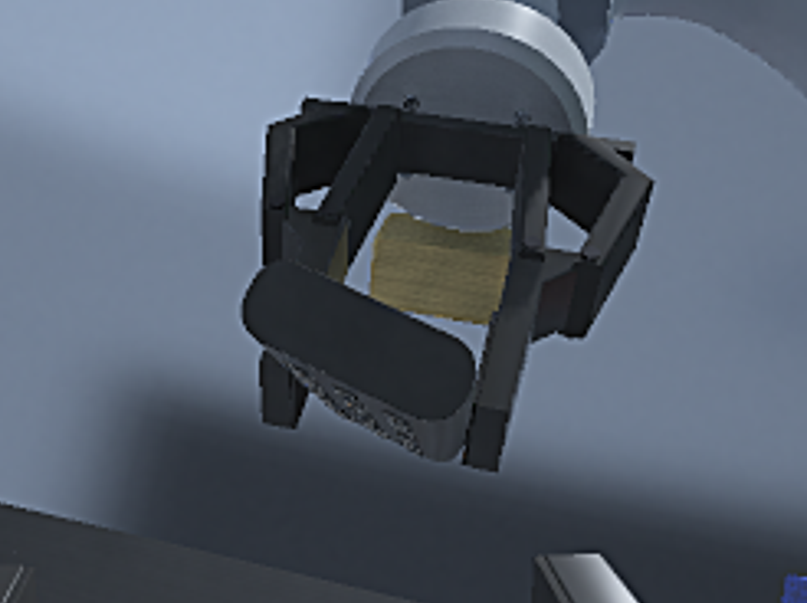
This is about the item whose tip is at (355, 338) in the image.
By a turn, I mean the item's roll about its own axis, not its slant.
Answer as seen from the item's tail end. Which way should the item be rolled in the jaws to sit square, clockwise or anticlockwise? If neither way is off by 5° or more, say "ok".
Clockwise

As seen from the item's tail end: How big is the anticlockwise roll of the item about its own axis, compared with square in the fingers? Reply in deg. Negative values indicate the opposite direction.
15

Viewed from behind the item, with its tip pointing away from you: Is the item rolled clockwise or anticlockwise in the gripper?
Anticlockwise

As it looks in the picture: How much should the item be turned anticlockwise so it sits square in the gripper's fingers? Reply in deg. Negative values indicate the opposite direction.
15
